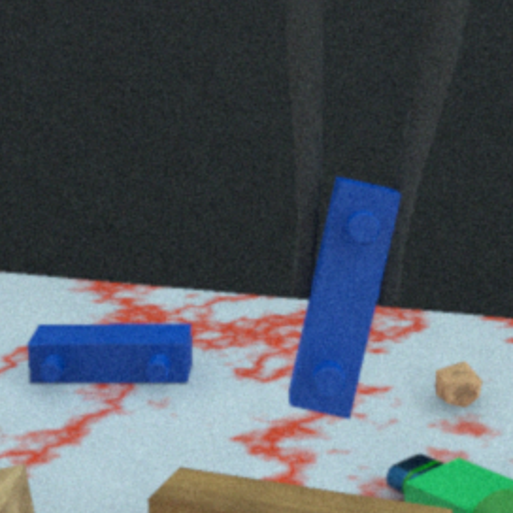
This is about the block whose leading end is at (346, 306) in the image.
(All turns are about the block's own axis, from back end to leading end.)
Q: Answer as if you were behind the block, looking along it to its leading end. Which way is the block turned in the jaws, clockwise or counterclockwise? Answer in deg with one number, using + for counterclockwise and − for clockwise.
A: 7

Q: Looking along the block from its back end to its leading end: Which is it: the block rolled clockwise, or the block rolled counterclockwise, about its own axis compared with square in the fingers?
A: counterclockwise
